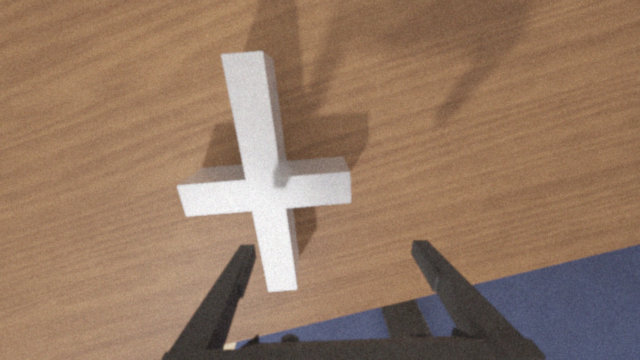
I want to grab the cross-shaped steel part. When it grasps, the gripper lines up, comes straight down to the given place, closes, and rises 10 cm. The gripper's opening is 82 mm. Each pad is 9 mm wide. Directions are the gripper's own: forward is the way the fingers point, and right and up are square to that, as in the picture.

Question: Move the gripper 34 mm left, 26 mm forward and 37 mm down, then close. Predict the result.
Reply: The fingers miss it, and close on air.

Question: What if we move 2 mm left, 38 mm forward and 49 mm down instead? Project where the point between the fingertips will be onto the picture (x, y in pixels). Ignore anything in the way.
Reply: (326, 271)

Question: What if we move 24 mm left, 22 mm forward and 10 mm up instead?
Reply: (291, 211)

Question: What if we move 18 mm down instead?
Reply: (333, 275)

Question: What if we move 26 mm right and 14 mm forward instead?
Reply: (376, 231)

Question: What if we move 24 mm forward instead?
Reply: (330, 224)

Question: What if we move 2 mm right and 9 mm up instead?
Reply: (339, 233)

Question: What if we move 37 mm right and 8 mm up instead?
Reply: (406, 233)

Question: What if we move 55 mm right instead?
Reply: (438, 245)
